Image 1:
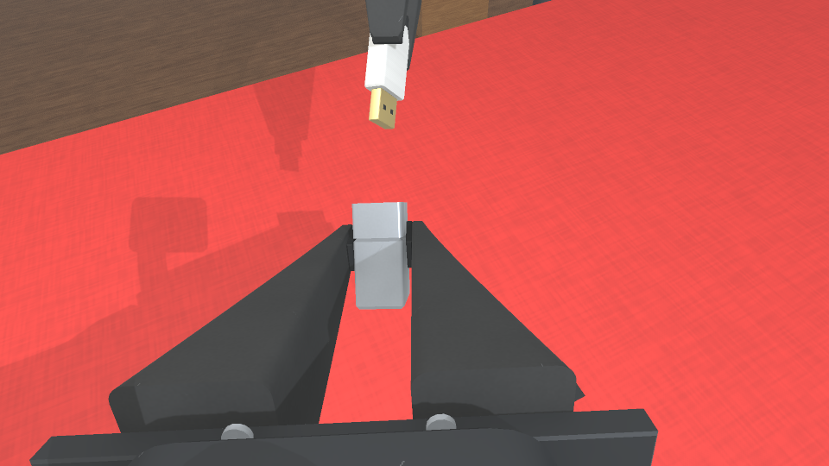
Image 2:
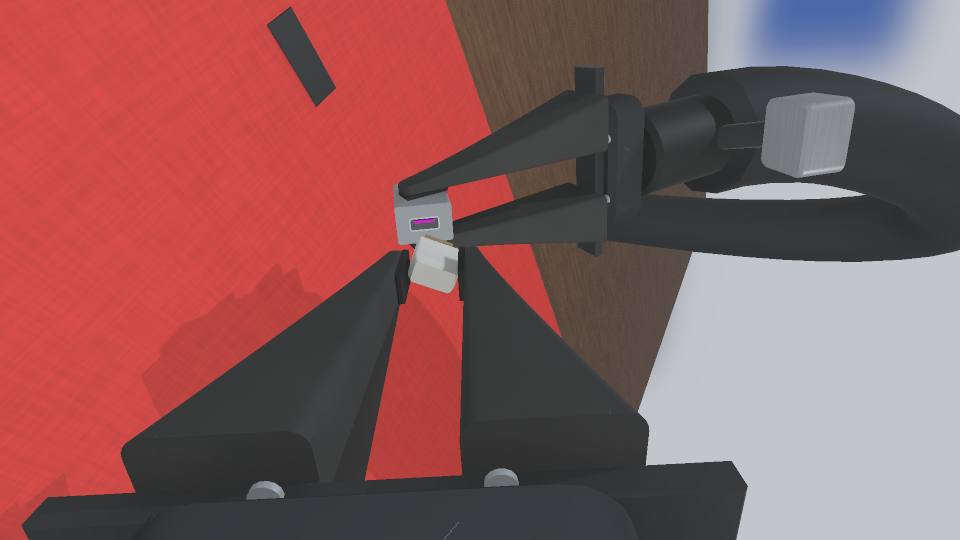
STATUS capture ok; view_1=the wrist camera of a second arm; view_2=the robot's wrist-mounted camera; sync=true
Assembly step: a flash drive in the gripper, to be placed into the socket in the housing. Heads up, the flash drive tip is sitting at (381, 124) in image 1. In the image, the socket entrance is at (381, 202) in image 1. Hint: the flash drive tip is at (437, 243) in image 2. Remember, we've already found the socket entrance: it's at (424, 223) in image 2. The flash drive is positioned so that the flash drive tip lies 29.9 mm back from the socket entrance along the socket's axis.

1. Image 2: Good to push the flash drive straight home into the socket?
Not yet. Swing the flash drive's back end 6° right and 7° farther from the camera, pivoting on its tip. Turn it 23° counterclockwise, as seen from its back end. Shift the flash drive 4 mm left and 1 mm farther from the camera. Then slide it straight in.

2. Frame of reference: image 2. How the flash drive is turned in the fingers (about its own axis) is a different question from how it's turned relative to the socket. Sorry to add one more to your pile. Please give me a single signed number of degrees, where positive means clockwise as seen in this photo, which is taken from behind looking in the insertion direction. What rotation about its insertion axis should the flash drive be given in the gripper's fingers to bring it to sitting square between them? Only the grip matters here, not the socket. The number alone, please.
-23

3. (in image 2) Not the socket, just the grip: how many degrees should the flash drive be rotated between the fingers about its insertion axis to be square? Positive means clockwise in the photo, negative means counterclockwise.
-23°
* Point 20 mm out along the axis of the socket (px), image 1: (379, 151)
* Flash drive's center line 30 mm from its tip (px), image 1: (389, 48)
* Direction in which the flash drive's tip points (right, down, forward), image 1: [-0.09, 0.99, -0.05]
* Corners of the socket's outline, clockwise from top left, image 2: (410, 219), (437, 217), (438, 227), (411, 230)
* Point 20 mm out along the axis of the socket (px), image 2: (427, 239)
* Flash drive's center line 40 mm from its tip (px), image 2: (433, 277)
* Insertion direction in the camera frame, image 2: [-0.16, -0.42, 0.89]
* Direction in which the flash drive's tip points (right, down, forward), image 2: [-0.04, -0.32, 0.95]
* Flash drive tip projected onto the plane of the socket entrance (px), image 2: (431, 219)
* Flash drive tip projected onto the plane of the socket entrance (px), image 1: (384, 202)
